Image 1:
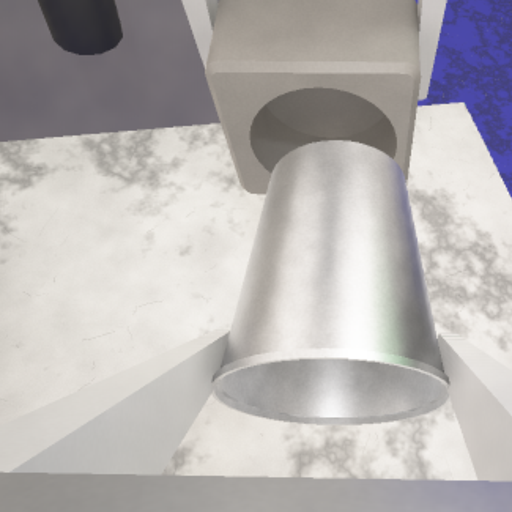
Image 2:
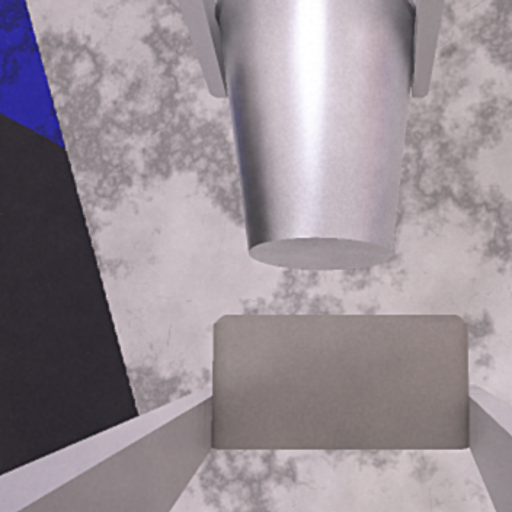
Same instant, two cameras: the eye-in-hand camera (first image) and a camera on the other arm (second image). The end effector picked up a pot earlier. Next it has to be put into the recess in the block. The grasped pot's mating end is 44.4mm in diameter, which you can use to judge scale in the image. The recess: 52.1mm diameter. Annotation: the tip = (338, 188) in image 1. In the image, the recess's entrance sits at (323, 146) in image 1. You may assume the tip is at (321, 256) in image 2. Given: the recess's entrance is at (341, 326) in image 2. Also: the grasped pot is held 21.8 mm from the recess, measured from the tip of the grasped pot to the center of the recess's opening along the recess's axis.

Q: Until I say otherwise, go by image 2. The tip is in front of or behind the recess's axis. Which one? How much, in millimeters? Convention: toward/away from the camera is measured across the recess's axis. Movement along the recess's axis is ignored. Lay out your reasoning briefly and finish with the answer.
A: Image 2: tip at (321, 256), recess at (341, 326)
Image 1: tip at (338, 188), recess at (323, 146)
Let g be the gap along the axis, d the offset away from image 2's camera, and s the offset to the right in image 2
s ≈ -6.4 mm
In image 2 it looks 22.0 mm out along the axis: 1.0 g - 0.09 d = 22.0
In image 1 it looks 13.0 mm out along the axis: 0.74 g + 0.66 d + 0.12 s = 13.0
Solving: g = 21.7 mm, d = -3.5 mm
Answer: in front, 3.5 mm
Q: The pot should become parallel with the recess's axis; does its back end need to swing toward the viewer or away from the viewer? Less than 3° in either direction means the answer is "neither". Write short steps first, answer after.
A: Tip at (321, 256)
50 mm back along its center line: (320, 100)
If it were straight, that would be at (321, 101)
The difference has a component of 0.8 px toward the viewer
At about 1.76 px/mm, that's 0.8 / 1.76 = 0.5 mm
Its back end leans asin(0.5 / 50) = 1° that way, so its tip points away from the viewer
Answer: neither
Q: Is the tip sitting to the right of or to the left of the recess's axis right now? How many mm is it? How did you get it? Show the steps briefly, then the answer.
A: Tip at (321, 256), recess at (341, 326)
Gap along the axis ≈ 21.8 mm
Pushed straight in, it lands at (320, 324)
Its miss has a component of 20.1 px to the left
Scale that way ≈ 3.16 px/mm
Offset = 20.1 / 3.16 = 6.4 mm
Answer: left, 6.4 mm
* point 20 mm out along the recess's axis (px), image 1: (321, 191)
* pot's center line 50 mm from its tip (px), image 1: (334, 327)
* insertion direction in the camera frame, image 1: [0.02, -0.90, 0.44]
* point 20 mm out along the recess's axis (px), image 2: (341, 264)
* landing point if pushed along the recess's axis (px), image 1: (340, 138)
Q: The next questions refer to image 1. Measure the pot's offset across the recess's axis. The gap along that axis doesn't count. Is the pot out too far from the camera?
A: No
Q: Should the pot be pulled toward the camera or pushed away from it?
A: pushed
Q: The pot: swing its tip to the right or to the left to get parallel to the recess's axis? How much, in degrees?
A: right, 1°
